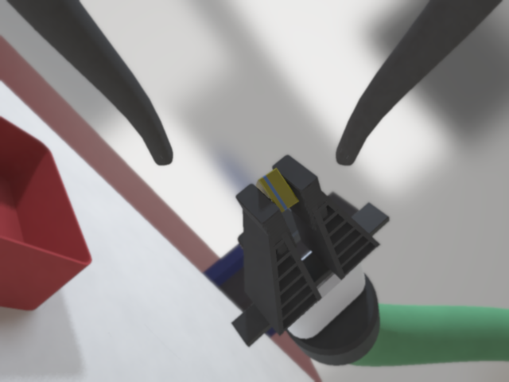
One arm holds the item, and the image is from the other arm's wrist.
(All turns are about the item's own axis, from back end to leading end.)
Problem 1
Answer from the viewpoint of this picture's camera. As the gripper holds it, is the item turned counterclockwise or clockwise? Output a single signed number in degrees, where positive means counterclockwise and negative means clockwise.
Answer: -6
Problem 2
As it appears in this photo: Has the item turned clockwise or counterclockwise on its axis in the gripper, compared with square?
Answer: clockwise
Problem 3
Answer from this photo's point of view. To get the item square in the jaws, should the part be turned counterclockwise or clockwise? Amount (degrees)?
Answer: counterclockwise, 6 degrees
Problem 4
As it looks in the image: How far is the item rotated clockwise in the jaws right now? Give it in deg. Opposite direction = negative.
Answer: +6
